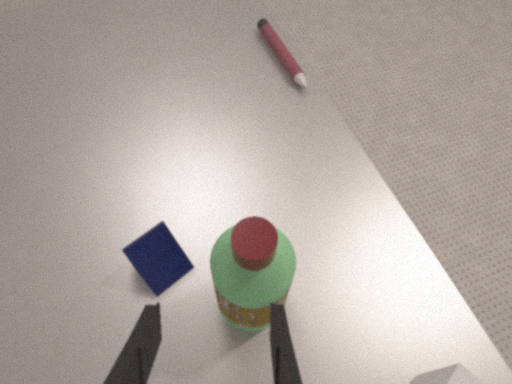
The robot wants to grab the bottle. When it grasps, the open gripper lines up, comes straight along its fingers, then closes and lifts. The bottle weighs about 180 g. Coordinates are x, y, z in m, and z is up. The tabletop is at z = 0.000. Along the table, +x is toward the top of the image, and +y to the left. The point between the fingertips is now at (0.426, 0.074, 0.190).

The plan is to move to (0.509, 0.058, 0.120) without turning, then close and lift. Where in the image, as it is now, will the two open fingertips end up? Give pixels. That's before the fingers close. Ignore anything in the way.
(225, 207) and (286, 207)

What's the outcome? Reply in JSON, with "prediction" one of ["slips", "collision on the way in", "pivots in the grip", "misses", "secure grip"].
{"prediction": "slips"}

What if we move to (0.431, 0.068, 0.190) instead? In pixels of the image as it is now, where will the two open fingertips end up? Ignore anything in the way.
(181, 306) and (287, 306)

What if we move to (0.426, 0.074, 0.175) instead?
(168, 329) and (267, 329)

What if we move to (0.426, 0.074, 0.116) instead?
(187, 353) and (261, 353)

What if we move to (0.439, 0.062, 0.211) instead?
(192, 265) and (311, 265)

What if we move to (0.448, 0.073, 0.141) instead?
(187, 298) and (265, 298)

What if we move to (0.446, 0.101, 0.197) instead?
(90, 257) and (197, 257)
